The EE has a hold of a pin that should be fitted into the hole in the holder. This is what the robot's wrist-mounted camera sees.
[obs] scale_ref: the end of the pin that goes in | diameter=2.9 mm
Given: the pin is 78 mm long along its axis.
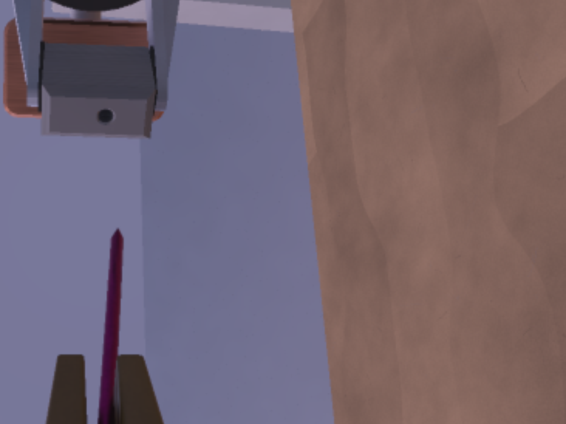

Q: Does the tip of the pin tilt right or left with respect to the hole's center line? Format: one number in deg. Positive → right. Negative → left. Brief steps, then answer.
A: Tip at [117, 228]
50 mm back along its center line: [108, 390]
If it were straight, that would be at [130, 402]
The difference has a component of 21.2 px left
At about 5.82 px/mm, that's 21.2 / 5.82 = 3.6 mm
Its back end leans asin(3.6 / 50) = 4° that way, so its tip points right
Answer: 4
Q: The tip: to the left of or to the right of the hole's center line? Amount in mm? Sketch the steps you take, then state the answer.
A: Tip at [117, 228], hole at [105, 116]
Gap along the axis ≈ 50.8 mm
Pushed straight in, it lands at [110, 118]
Its miss has a component of 4.2 px right
Scale that way ≈ 3.61 px/mm
Offset = 4.2 / 3.61 = 1.2 mm
Answer: 1.2 mm right
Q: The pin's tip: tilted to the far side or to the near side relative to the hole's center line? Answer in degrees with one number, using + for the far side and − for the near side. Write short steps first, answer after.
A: If it were straight, the pin would be seen about 37° from end-on
It's seen about 34° from end-on
Its back end leans 37 - 34 = 3° to the near side, so its tip points to the far side
Answer: 3
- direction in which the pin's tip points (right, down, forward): [0.06, -0.54, 0.84]
